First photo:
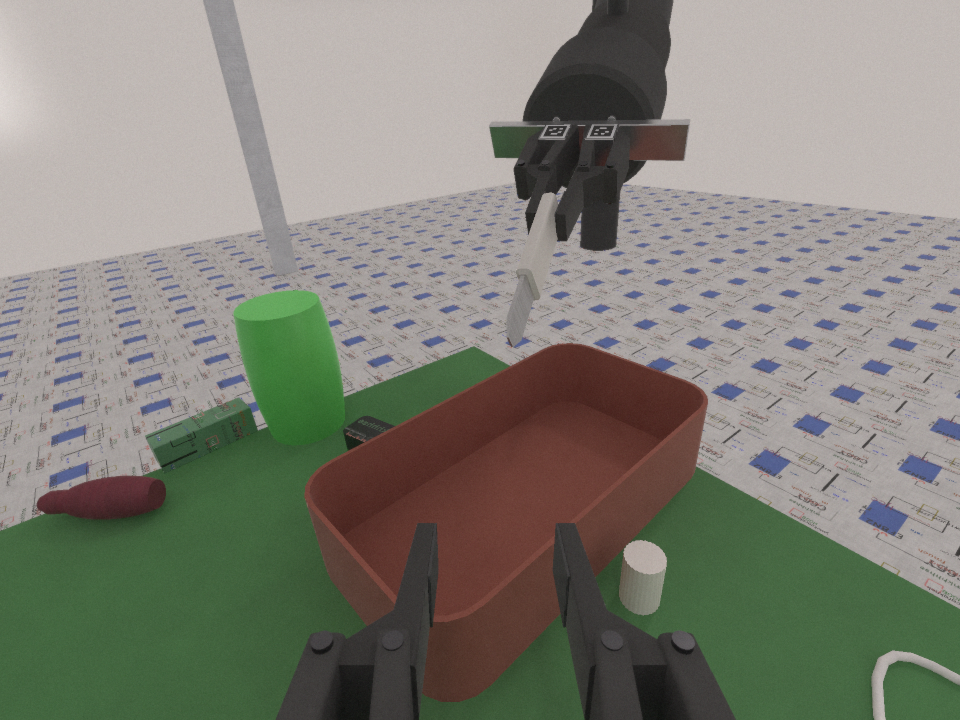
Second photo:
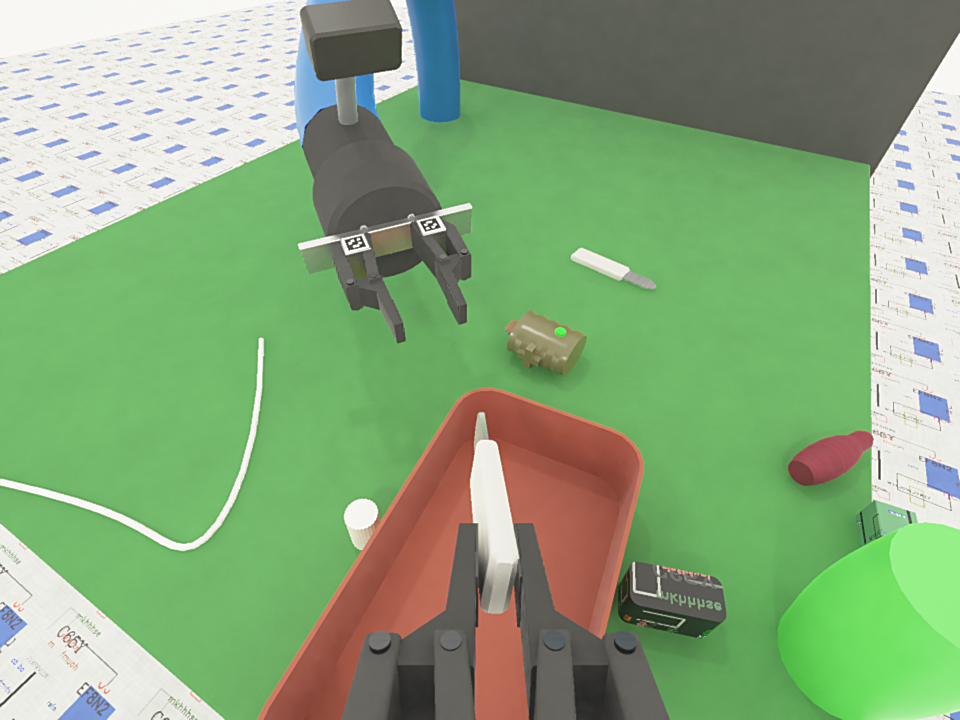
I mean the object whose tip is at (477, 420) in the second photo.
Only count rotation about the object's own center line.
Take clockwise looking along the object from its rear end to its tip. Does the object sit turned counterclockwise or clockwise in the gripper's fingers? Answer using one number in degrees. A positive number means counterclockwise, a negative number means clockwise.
-9
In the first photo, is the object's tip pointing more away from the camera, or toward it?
toward
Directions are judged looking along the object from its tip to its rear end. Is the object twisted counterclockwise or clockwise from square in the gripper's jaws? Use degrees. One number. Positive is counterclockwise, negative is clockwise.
9
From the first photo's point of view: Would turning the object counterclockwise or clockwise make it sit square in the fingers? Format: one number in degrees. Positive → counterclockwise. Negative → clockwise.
-9
